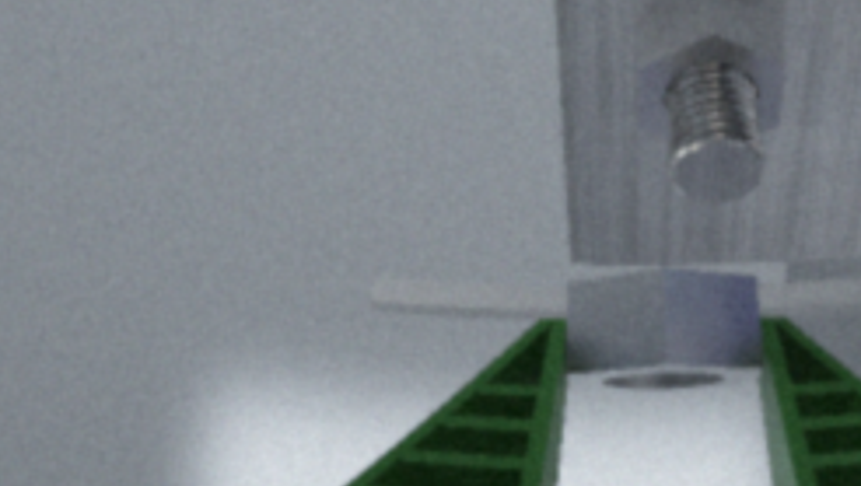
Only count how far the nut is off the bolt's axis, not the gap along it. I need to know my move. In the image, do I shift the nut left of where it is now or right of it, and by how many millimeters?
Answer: Right of it, 9.7 mm

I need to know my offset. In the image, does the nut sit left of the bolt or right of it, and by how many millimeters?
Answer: Left of it, 9.7 mm

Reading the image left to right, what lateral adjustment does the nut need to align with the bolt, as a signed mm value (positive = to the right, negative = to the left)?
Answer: +9.7 mm

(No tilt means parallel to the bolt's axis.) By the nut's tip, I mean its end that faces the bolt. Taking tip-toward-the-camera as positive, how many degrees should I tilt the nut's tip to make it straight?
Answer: -24 degrees

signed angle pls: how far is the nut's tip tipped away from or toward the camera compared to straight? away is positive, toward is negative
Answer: -24°

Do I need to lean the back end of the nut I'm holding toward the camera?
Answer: Yes.

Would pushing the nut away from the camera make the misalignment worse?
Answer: No
